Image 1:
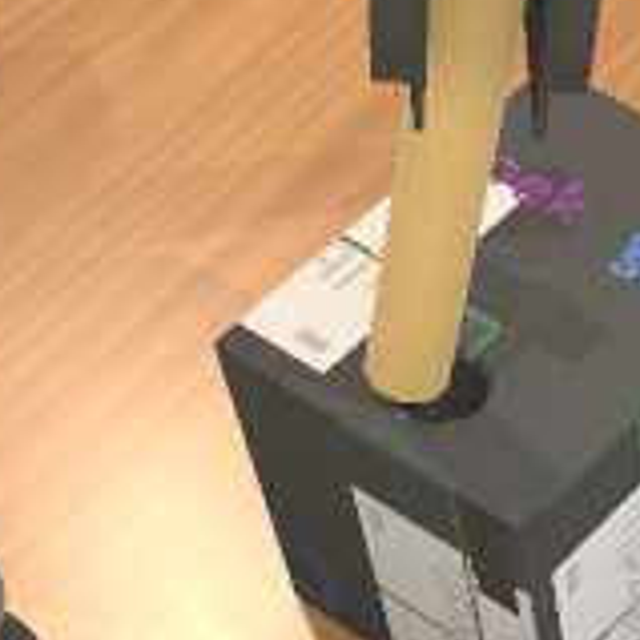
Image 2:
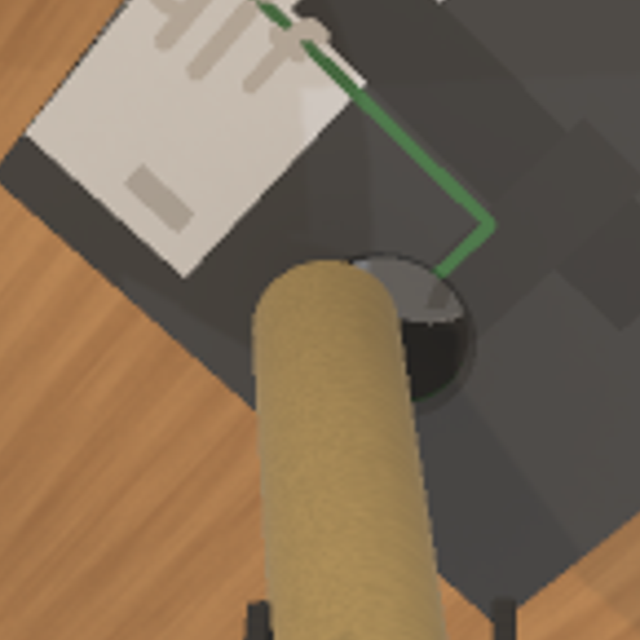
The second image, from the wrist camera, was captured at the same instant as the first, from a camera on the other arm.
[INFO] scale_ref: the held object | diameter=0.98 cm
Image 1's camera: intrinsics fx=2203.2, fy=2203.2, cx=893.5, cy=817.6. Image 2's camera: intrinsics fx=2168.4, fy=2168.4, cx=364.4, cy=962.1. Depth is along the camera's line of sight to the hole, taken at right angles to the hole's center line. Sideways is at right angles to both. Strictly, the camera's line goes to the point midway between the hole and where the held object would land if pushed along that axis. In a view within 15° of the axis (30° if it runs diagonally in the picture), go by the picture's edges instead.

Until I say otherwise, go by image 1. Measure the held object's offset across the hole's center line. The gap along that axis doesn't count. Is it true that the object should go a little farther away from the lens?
No

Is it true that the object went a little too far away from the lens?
Yes

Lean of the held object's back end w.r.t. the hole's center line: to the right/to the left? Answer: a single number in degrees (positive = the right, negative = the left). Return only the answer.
15

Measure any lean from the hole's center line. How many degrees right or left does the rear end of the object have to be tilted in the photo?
15° left.
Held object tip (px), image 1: (407, 371)
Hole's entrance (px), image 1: (443, 385)
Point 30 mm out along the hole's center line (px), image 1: (403, 191)
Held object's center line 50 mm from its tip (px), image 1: (468, 27)
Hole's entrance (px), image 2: (388, 337)
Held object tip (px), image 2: (325, 329)
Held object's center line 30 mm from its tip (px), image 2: (352, 588)
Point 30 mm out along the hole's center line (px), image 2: (285, 588)
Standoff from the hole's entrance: 1.6 mm
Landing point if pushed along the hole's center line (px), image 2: (331, 318)
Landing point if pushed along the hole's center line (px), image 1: (409, 380)

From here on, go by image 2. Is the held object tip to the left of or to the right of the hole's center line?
Left
